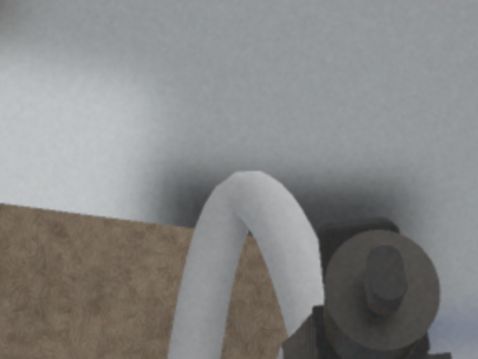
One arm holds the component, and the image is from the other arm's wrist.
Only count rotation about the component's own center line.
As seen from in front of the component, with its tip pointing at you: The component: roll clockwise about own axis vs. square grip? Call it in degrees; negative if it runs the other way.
-1
